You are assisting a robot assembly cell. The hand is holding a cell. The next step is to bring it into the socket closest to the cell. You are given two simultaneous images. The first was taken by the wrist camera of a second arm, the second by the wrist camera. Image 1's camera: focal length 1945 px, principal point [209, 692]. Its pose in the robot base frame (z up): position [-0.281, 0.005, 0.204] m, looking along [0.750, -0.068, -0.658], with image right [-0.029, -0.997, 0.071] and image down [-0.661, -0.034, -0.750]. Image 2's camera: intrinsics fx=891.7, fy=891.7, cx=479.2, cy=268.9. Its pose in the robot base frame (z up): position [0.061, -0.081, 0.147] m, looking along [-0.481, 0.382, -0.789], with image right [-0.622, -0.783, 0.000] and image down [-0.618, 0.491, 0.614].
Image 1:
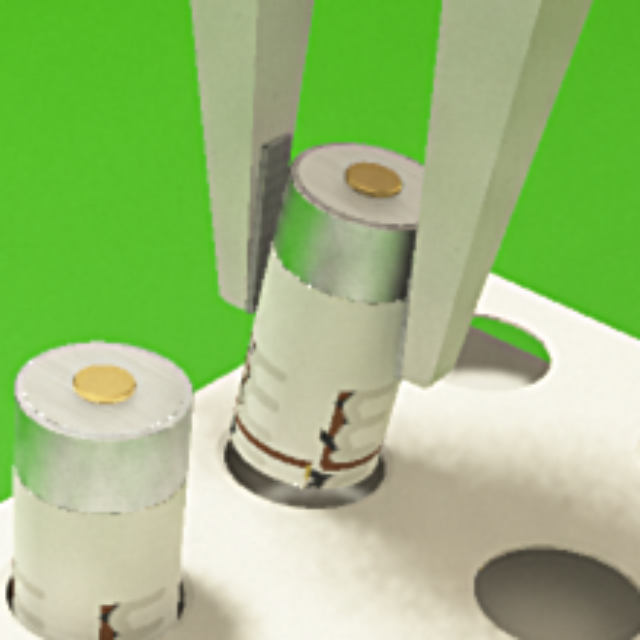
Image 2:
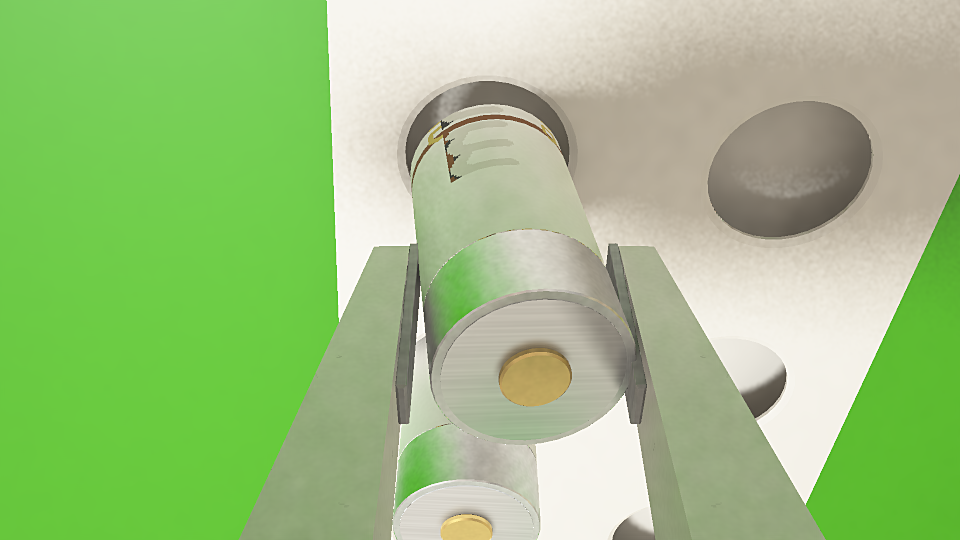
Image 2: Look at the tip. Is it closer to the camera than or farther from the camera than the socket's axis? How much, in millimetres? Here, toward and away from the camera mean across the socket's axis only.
Farther, 1.0 mm

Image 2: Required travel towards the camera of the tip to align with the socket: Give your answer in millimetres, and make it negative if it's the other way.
+1.0

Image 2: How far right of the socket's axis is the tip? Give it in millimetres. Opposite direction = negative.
-0.1

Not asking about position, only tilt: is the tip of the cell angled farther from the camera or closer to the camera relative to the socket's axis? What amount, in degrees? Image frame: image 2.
Farther, 2°

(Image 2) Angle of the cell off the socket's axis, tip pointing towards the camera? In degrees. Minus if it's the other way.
-2
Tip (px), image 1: [304, 442]
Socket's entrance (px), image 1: [305, 456]
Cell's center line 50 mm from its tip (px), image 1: [372, 183]
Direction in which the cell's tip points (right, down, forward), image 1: [-0.18, 0.71, 0.68]
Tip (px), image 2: [487, 173]
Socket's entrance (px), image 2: [487, 158]
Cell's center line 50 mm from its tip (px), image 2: [534, 374]
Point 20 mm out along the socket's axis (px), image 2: [488, 225]
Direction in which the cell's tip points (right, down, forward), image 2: [-0.11, -0.58, 0.80]
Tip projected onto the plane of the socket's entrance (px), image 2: [486, 163]
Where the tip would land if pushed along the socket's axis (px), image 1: [302, 459]
